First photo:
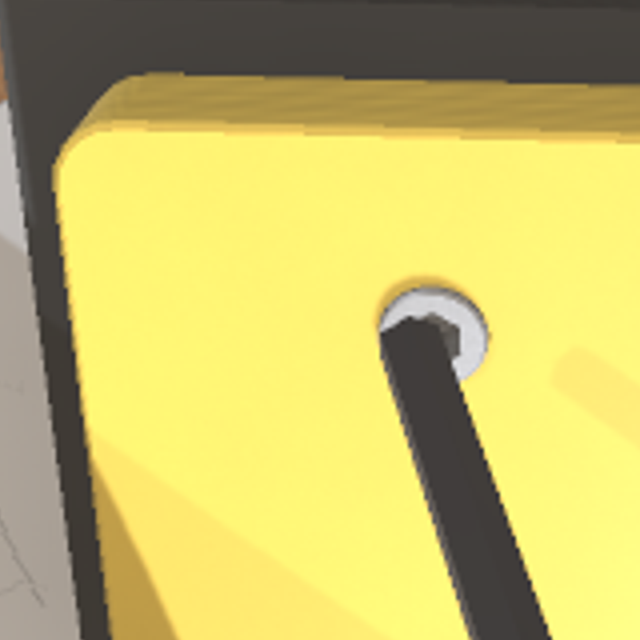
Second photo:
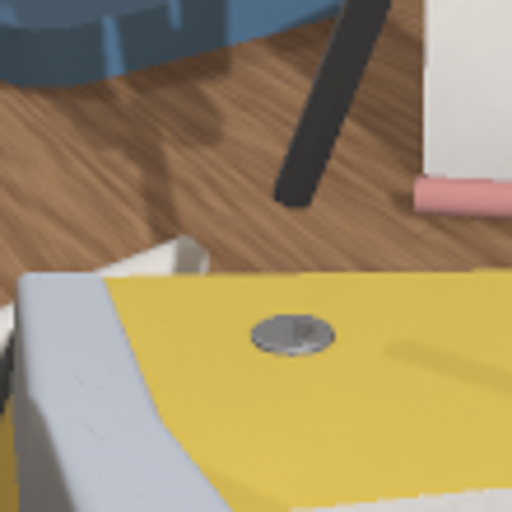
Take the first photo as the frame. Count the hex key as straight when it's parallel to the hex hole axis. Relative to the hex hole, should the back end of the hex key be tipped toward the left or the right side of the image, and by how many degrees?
Toward the left side, 21 degrees
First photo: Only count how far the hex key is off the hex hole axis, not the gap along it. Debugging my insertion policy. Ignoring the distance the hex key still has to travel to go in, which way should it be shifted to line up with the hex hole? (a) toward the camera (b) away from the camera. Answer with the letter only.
b
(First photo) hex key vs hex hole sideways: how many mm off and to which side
2.3 mm, left
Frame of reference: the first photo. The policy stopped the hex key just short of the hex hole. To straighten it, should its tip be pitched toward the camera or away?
Its tip should be pitched away from the camera.
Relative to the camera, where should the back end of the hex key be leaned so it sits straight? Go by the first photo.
Toward the camera
